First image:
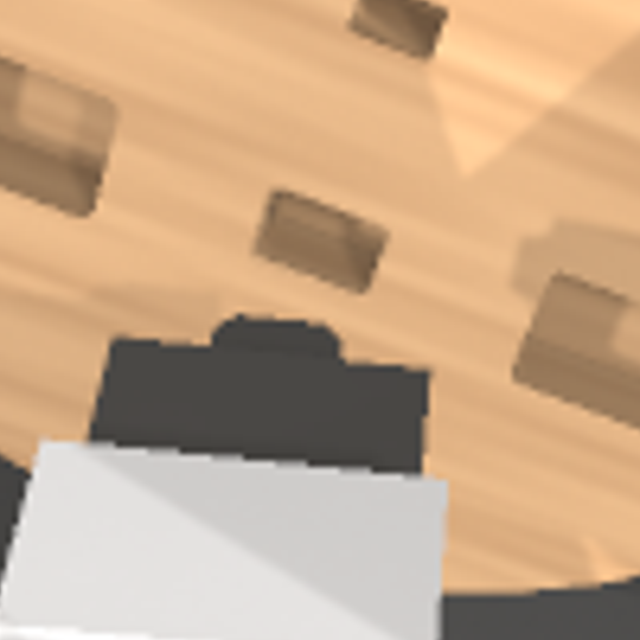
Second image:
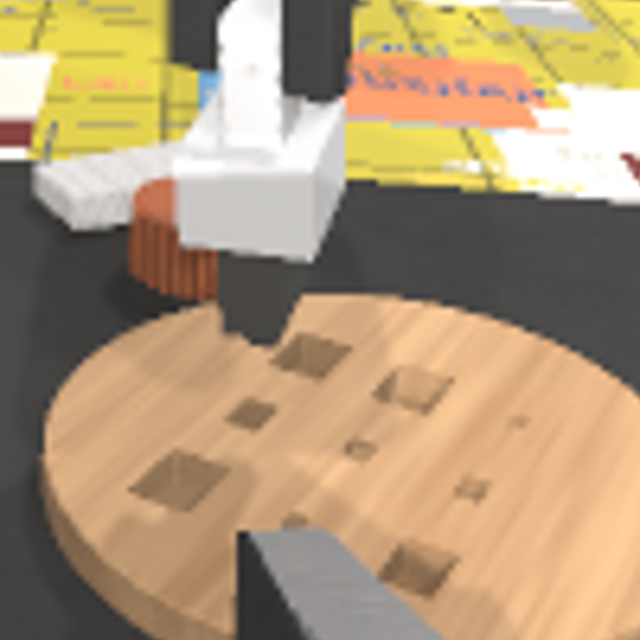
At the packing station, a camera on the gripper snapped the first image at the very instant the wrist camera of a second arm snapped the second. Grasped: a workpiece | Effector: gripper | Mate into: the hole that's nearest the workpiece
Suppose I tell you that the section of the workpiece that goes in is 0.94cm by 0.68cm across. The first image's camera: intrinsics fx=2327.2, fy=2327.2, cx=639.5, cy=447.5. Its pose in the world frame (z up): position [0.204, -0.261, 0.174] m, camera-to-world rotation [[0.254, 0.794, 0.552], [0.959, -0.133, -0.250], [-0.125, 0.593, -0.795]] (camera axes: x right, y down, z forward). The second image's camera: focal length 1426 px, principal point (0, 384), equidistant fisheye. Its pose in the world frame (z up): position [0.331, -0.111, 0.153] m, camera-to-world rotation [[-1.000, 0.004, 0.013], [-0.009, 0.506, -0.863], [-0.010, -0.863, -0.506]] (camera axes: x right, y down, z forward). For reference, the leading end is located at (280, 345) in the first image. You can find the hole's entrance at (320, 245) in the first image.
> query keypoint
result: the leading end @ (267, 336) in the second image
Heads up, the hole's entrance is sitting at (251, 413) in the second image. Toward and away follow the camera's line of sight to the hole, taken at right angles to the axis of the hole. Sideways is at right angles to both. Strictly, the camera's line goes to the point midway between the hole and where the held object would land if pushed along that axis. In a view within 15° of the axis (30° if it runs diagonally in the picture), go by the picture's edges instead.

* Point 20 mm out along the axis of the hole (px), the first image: (256, 387)
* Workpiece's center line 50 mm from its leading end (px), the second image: (260, 77)
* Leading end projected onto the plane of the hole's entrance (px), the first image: (332, 228)
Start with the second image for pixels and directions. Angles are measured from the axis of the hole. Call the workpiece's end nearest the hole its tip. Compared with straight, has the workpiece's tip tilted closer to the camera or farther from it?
Farther from the camera.
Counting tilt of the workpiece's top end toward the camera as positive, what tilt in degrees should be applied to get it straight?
-8°
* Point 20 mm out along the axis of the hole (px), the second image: (260, 316)
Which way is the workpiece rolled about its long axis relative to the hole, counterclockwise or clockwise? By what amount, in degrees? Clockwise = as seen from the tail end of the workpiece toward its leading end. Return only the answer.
Counterclockwise, 12°
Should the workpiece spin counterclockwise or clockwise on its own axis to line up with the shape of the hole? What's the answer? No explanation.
Clockwise
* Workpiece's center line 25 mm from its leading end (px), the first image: (241, 582)
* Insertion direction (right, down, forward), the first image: [0.13, -0.59, 0.80]
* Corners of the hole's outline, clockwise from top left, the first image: (275, 189), (388, 233), (364, 300), (253, 257)
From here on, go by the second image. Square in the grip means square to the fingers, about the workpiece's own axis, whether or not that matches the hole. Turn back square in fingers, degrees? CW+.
+17°
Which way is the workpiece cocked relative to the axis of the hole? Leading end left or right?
Right
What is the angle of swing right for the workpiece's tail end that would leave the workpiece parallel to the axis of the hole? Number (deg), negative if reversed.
5
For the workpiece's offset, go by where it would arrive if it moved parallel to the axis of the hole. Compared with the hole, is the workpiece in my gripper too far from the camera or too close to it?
It's too close to the camera.
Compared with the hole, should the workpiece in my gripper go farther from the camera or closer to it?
It should go farther from the camera.
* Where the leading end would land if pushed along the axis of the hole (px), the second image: (260, 417)
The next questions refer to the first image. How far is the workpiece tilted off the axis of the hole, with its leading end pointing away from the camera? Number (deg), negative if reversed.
-1
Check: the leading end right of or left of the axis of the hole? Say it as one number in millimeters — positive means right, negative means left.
0.3
